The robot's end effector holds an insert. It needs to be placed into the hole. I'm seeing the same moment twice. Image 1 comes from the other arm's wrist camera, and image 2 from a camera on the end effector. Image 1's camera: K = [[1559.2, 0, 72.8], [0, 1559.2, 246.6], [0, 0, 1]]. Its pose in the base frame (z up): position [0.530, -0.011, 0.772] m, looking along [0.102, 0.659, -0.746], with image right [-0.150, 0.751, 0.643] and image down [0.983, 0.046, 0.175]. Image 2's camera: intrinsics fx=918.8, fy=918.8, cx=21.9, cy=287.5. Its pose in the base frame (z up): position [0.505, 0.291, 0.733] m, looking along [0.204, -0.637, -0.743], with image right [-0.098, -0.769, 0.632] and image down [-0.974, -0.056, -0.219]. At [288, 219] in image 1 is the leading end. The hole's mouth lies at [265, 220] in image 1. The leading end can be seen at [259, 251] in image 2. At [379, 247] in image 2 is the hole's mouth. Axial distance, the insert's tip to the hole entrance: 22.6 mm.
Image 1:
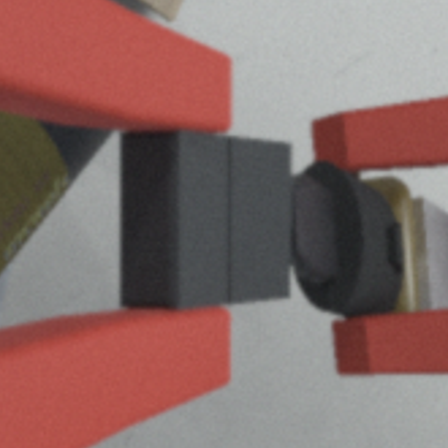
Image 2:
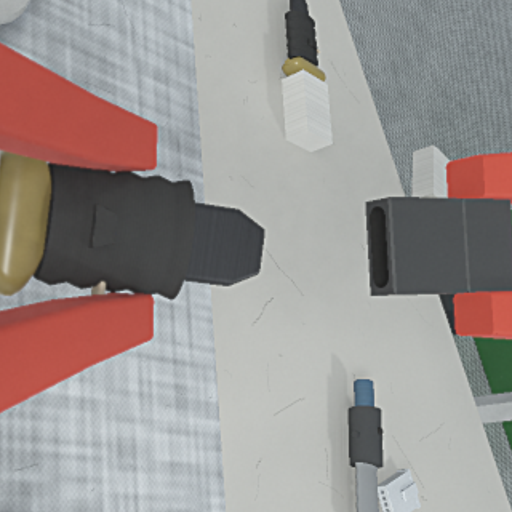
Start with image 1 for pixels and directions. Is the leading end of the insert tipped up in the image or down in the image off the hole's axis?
up

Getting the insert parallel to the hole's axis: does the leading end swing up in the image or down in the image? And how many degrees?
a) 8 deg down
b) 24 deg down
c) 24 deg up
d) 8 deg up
a

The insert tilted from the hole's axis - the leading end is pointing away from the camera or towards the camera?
towards

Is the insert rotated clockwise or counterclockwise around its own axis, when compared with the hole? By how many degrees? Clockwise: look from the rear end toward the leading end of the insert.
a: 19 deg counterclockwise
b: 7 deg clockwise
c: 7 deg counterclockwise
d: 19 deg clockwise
b

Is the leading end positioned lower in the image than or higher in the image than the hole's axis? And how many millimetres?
higher, 0.2 mm

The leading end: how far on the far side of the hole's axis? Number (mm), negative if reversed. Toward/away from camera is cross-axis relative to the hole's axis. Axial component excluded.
+6.2
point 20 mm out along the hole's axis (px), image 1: [325, 220]
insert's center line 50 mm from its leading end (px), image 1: [383, 262]
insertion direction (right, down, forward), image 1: [-0.50, 0.01, -0.87]
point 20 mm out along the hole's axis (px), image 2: [292, 247]
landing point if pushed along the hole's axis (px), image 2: [356, 251]
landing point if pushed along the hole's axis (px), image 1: [218, 218]

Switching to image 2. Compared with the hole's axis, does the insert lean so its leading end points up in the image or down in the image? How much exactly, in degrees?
down, 8 deg
